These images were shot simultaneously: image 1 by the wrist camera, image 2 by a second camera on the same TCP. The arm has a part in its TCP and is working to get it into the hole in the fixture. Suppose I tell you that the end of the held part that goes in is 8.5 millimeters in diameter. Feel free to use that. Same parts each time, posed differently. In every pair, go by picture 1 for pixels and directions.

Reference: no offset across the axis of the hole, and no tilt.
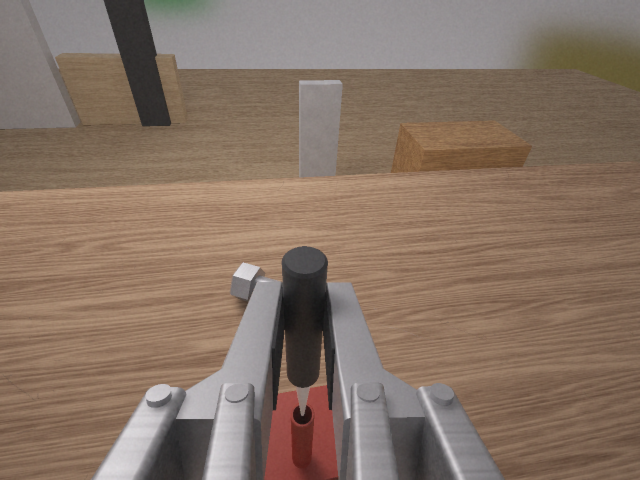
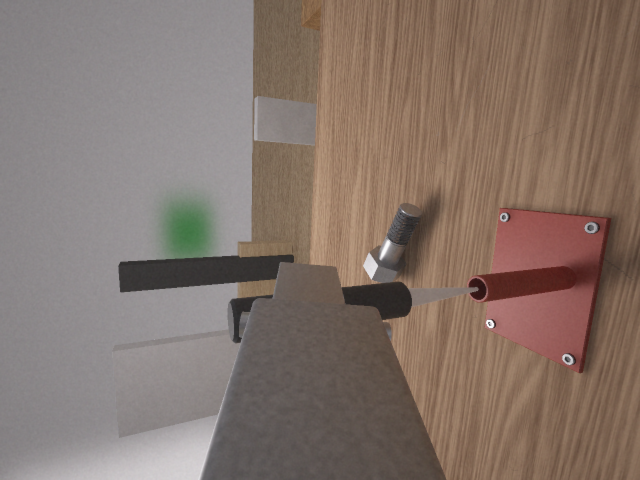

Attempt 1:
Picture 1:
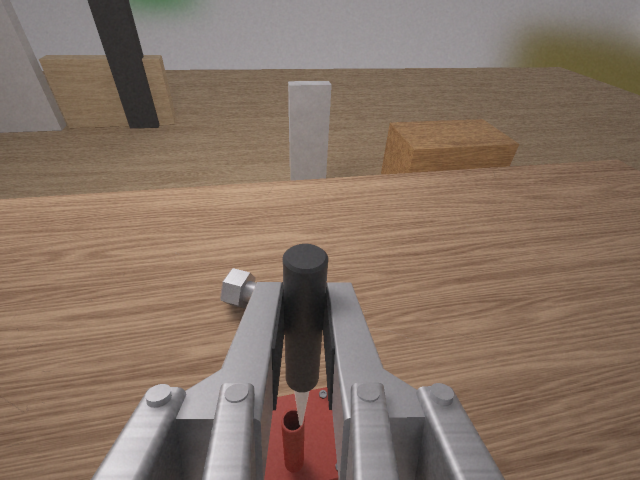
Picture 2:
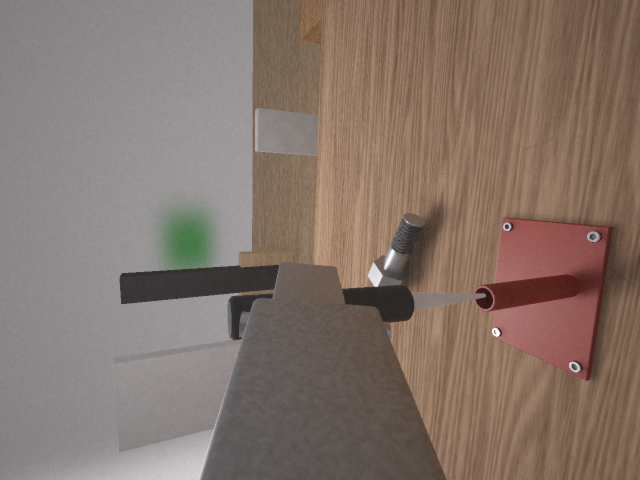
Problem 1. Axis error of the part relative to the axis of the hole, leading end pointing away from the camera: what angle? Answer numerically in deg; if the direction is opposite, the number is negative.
-3.2
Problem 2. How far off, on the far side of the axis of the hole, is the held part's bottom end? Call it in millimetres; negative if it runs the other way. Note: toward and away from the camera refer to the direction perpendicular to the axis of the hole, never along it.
-4.1
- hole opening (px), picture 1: [292, 420]
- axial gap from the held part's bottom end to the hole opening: 5.6 mm

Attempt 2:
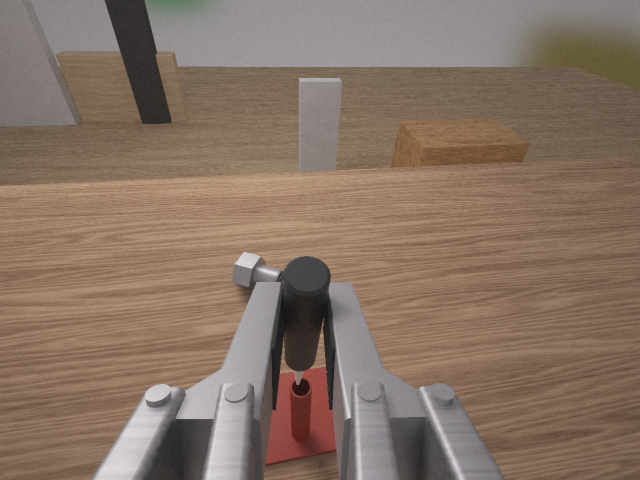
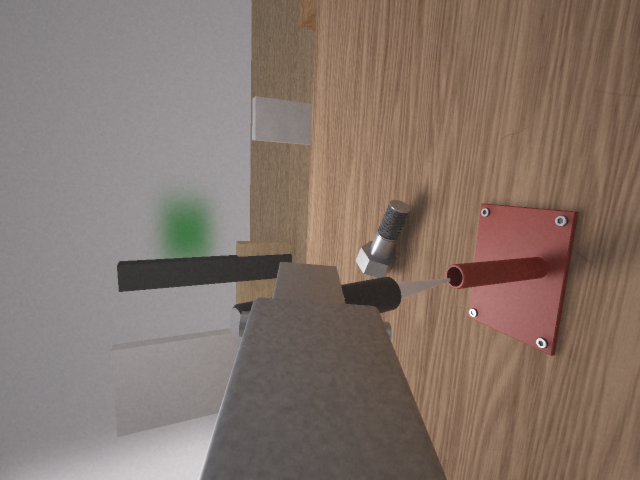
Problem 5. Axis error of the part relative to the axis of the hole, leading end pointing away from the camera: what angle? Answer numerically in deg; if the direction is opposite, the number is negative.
10.7
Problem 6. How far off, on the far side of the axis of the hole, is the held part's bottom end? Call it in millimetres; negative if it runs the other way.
0.7
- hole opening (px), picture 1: [300, 386]
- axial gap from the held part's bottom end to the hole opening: 2.6 mm

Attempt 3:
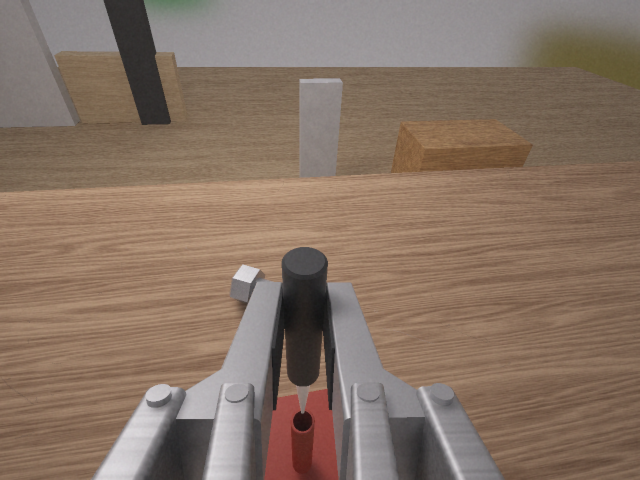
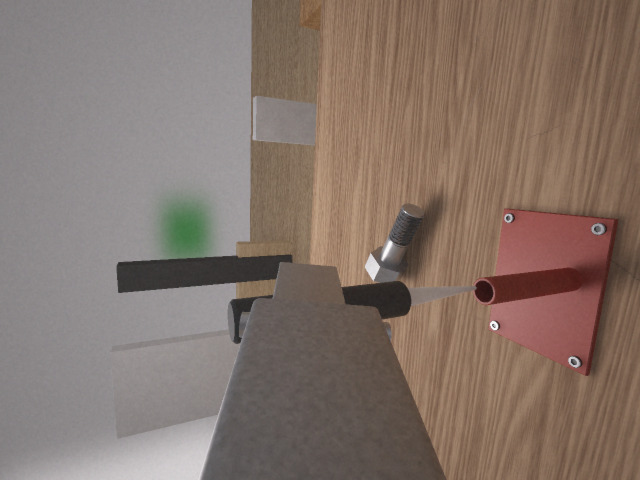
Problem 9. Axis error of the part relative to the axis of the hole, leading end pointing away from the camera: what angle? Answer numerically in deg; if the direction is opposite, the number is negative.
0.5
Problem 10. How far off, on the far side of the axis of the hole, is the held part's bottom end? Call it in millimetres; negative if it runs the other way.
4.1
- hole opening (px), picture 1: [302, 420]
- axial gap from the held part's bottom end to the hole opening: 0.9 mm
